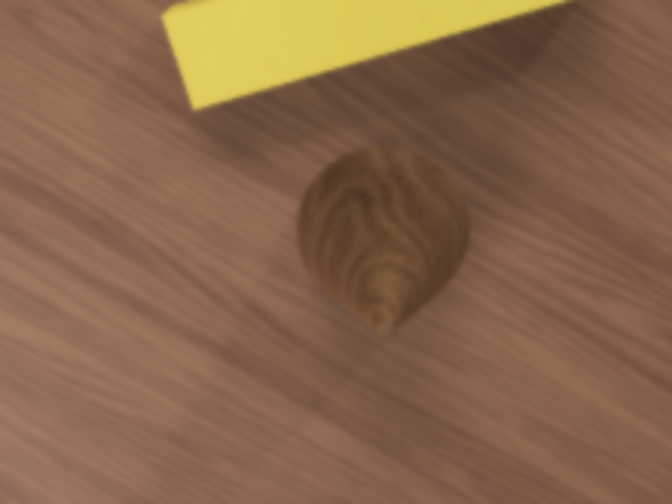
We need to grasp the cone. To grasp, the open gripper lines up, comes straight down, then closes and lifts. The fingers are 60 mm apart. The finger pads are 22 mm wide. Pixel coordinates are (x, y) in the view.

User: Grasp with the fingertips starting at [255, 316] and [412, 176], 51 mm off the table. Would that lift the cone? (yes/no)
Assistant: no
